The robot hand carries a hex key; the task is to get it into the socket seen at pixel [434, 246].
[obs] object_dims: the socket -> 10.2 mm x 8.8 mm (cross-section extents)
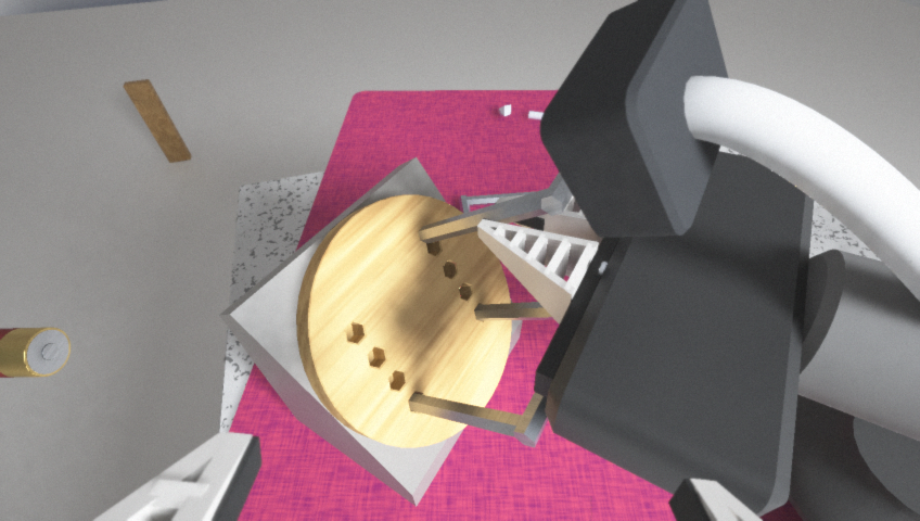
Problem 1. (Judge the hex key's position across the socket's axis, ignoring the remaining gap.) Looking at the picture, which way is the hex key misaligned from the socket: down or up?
Up
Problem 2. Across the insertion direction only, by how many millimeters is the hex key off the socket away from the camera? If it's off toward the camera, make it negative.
-6 mm
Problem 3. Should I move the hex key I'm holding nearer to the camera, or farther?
I should move it farther.
